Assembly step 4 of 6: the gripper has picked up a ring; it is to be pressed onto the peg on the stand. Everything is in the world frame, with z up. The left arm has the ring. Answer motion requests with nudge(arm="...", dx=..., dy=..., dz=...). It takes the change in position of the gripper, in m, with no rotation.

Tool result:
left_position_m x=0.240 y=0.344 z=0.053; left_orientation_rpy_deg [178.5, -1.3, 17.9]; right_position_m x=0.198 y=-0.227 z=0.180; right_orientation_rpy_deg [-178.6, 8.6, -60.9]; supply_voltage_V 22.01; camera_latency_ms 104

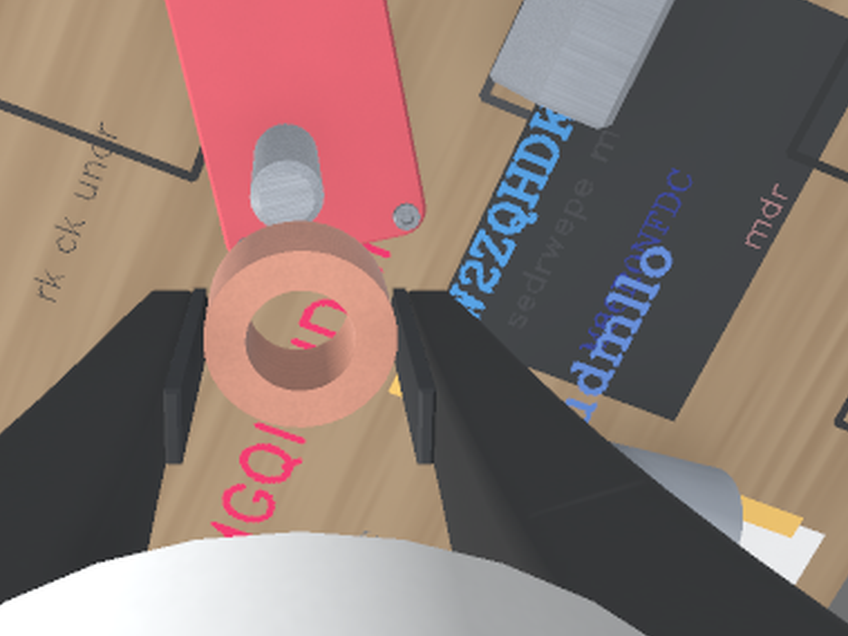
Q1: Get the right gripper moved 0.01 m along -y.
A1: nudge(arm="right", dx=0.000, dy=-0.010, dz=0.000)
